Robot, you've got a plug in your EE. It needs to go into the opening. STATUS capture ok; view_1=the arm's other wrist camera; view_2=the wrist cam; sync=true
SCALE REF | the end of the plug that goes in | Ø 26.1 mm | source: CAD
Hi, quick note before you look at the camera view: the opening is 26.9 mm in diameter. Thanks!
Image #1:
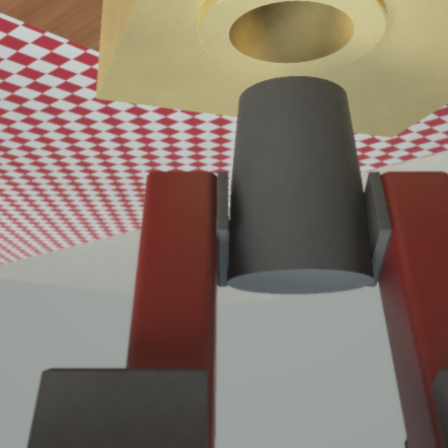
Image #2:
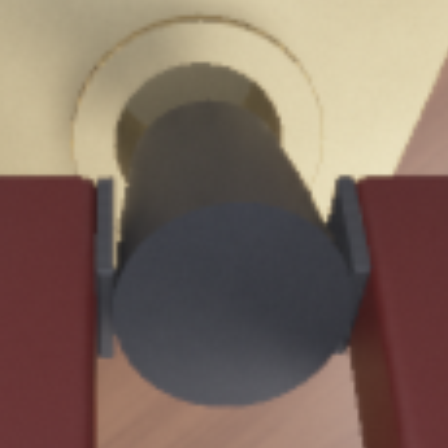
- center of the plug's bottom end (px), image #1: (292,100)
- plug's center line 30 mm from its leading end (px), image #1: (298,241)
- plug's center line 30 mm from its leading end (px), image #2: (227,275)
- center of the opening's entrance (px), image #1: (291,34)
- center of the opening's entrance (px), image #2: (198,143)
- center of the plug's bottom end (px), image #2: (207,173)
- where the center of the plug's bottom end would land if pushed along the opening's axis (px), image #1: (290,37)
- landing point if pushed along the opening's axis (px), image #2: (199,135)
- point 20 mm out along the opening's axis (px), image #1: (294,120)
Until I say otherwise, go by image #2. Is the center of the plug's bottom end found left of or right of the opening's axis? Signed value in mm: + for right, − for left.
0.4
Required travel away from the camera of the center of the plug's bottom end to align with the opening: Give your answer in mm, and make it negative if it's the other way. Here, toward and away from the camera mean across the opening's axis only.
1.3
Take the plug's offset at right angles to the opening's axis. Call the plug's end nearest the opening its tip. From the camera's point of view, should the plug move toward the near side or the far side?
Toward the far side.
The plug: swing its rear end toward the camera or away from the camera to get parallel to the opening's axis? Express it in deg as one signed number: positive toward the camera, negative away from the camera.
1
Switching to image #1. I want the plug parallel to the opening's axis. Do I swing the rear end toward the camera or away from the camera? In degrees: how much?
away, 1°
